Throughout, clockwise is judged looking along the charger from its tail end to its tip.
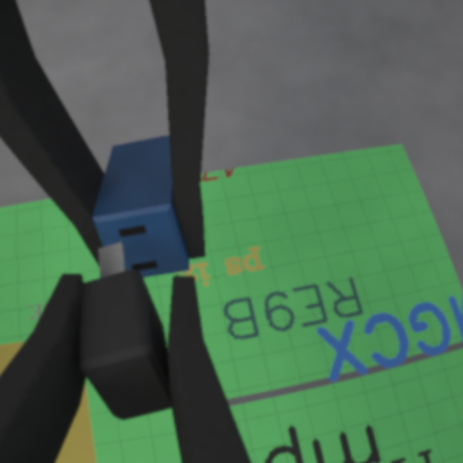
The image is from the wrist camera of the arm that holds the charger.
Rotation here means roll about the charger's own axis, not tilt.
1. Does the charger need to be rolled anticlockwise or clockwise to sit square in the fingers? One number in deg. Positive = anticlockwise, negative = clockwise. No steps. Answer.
-13
